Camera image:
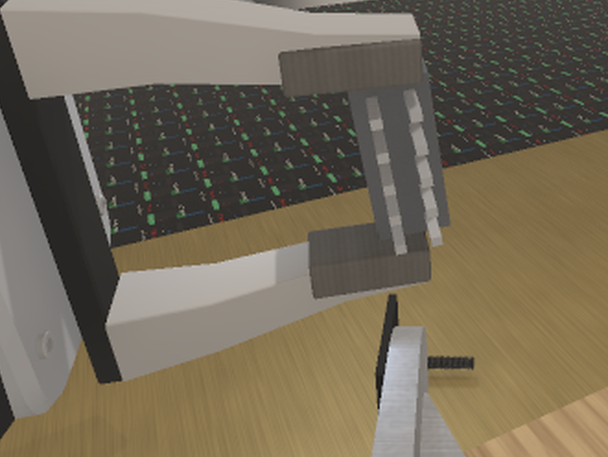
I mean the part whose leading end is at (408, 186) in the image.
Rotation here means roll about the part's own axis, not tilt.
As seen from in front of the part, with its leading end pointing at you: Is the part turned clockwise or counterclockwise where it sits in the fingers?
counterclockwise
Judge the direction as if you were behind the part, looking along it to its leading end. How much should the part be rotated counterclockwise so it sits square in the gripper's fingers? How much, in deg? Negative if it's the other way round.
+6
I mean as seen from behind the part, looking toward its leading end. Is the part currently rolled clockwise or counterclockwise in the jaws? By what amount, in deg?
clockwise, 6 deg
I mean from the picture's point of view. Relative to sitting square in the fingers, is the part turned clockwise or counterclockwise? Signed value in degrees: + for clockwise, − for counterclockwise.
-6
